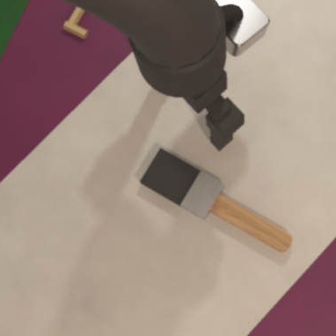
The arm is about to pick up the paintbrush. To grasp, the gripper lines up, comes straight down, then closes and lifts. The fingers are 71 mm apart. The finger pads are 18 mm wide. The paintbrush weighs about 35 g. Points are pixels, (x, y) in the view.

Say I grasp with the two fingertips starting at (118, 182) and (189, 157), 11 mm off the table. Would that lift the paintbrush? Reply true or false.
false
